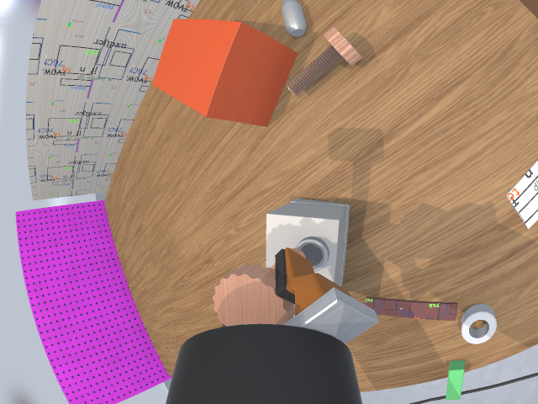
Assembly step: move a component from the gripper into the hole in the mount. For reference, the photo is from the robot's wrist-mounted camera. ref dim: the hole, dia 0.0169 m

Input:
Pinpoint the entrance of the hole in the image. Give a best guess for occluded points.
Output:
(310, 256)

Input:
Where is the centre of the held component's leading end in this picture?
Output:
(295, 258)

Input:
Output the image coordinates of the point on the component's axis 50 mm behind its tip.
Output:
(268, 289)

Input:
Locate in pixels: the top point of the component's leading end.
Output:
(295, 248)

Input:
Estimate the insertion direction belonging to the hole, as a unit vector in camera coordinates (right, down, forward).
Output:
[0.38, -0.14, 0.91]

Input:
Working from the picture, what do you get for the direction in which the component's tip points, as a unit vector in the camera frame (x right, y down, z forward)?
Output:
[0.38, -0.14, 0.91]

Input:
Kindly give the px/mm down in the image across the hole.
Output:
1.3

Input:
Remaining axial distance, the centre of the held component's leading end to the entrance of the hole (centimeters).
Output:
0.44 cm

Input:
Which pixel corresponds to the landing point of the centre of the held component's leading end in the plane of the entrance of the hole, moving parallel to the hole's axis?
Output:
(297, 256)

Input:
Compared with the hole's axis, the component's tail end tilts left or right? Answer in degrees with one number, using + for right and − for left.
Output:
0

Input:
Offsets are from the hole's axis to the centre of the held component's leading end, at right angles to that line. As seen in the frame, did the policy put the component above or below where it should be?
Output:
Below

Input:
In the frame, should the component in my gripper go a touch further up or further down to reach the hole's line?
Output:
up

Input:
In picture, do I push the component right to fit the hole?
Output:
Yes

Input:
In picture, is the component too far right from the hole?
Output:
No
